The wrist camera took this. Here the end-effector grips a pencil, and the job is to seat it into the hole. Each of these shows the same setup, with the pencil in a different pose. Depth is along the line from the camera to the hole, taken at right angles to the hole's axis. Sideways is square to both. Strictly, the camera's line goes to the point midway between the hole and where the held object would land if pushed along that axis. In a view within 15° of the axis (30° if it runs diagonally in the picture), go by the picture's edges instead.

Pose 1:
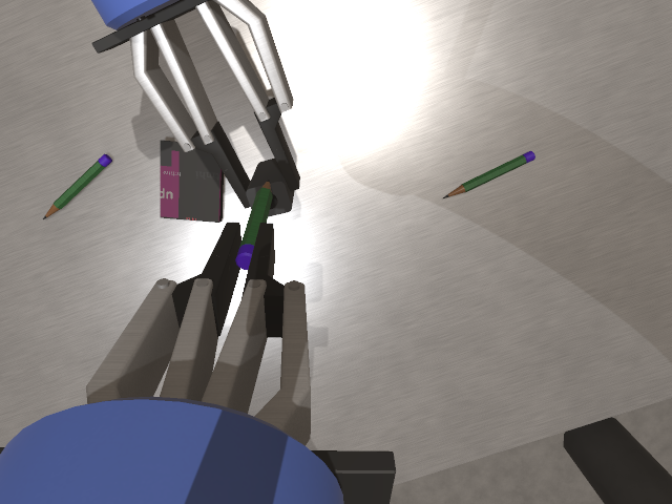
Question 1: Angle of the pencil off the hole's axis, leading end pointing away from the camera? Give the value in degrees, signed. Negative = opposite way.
-2.9
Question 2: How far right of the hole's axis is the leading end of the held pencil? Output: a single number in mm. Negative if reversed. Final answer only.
-4.1
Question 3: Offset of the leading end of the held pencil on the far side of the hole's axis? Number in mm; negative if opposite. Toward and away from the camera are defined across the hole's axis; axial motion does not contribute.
-14.5
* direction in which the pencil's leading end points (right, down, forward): [0.00, -0.55, 0.84]

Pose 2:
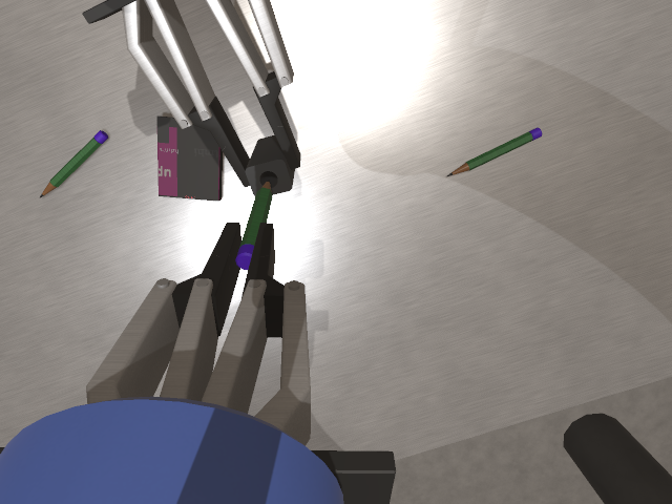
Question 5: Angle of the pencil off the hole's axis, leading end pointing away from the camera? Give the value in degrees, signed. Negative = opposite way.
0.0
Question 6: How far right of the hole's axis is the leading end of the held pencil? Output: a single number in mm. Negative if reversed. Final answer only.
0.0
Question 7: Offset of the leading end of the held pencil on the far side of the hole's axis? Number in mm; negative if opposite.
0.0
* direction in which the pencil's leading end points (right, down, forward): [0.00, -0.55, 0.84]

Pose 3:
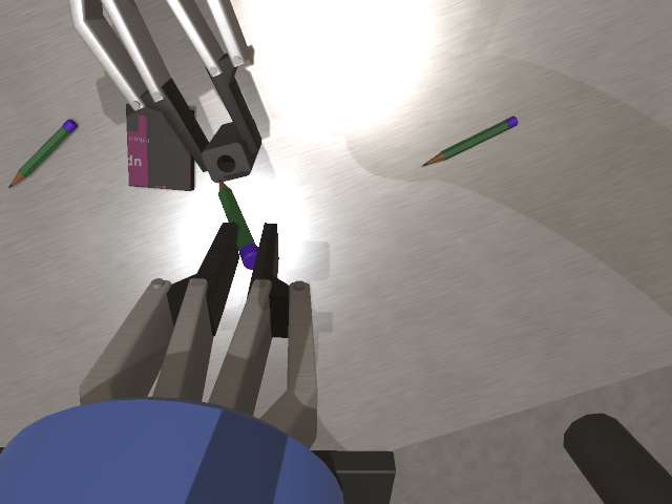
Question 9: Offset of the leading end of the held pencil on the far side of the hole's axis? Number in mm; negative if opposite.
9.9
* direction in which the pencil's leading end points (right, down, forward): [-0.35, -0.53, 0.77]

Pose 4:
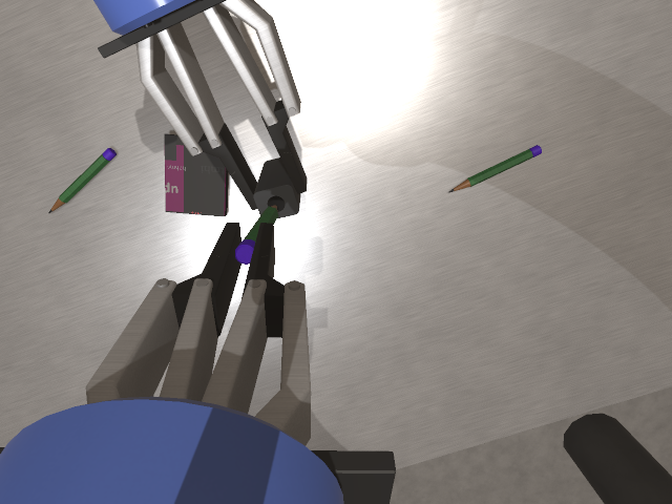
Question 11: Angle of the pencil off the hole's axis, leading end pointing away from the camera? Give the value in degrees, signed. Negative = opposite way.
11.6
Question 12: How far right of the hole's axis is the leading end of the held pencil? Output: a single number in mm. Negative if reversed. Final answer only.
0.2
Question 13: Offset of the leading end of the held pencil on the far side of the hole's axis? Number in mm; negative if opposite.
0.3
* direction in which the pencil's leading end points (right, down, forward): [0.04, -0.35, 0.94]

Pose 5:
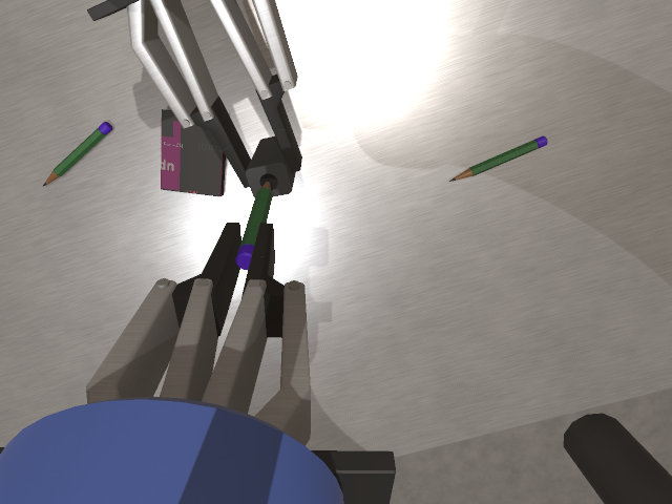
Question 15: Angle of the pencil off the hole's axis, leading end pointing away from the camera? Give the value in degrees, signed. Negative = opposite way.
1.7
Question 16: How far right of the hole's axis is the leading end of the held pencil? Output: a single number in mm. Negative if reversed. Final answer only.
-0.4
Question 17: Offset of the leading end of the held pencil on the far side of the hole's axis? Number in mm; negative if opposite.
-1.4
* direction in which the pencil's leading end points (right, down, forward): [0.00, -0.55, 0.84]

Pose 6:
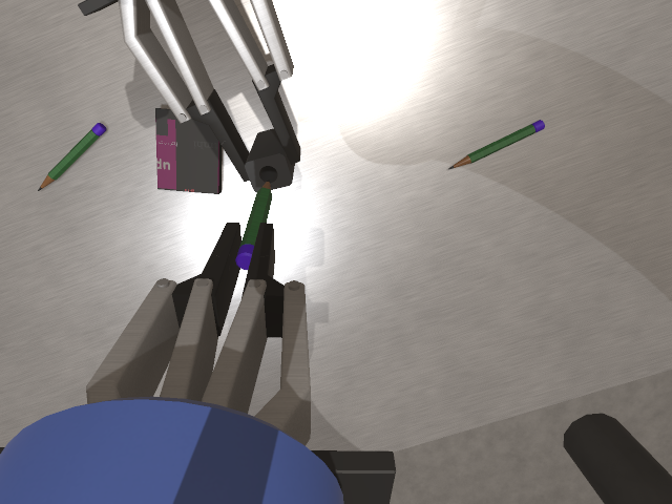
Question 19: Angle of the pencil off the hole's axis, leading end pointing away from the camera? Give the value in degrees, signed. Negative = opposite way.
1.3
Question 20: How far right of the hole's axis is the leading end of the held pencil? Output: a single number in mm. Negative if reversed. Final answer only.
1.0
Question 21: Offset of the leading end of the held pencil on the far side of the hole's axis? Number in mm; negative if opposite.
3.9
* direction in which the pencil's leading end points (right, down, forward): [0.00, -0.55, 0.84]

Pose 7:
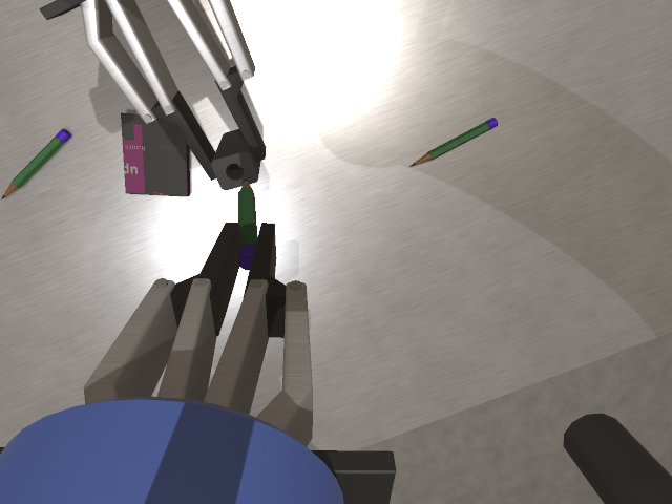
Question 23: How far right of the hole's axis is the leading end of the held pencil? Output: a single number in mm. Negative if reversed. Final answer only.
8.3
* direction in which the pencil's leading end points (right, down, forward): [-0.17, -0.55, 0.82]

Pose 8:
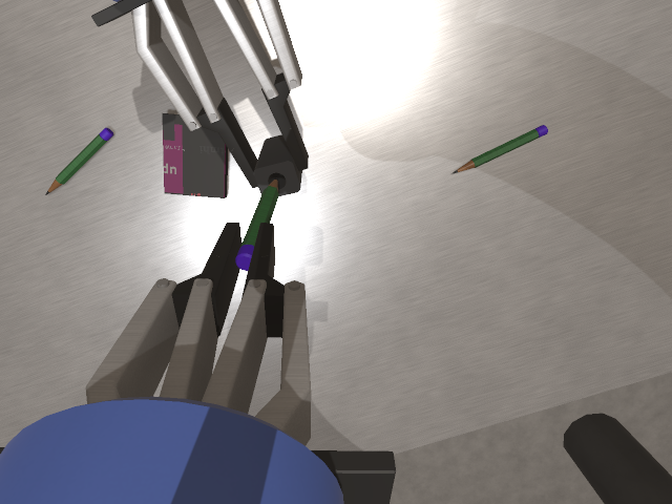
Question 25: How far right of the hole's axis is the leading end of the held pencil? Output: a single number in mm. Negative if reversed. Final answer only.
-0.7
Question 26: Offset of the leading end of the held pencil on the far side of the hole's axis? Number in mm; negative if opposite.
-2.9
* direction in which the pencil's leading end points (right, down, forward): [0.06, -0.56, 0.83]
